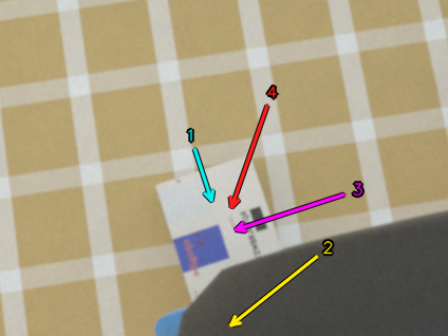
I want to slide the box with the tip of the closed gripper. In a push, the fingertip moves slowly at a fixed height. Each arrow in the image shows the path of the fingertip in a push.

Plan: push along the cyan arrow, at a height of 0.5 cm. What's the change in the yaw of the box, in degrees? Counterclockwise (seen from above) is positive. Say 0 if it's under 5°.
0
